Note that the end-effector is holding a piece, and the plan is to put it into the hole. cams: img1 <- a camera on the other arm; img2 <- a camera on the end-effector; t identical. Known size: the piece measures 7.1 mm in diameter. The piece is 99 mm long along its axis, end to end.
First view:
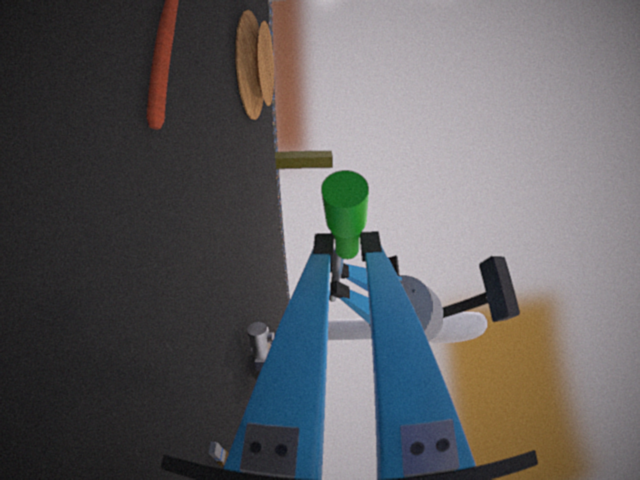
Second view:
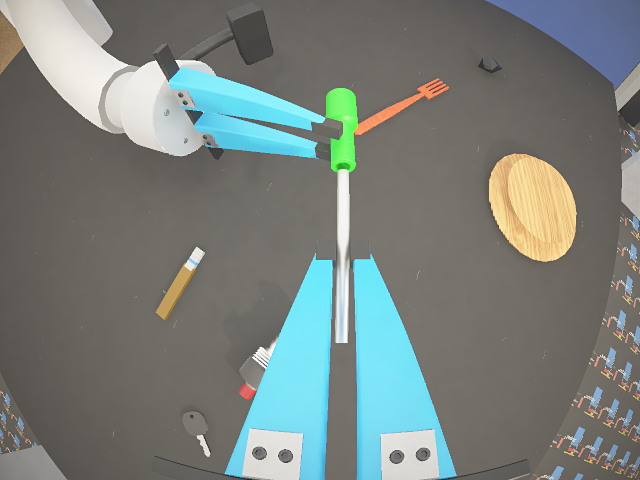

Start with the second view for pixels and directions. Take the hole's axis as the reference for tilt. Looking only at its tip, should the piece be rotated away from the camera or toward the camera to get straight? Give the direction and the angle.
Away from the camera, 6°

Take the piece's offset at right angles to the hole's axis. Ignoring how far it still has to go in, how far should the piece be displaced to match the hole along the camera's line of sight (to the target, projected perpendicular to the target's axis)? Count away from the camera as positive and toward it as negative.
-5 mm

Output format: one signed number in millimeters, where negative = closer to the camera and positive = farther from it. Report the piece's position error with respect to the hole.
5
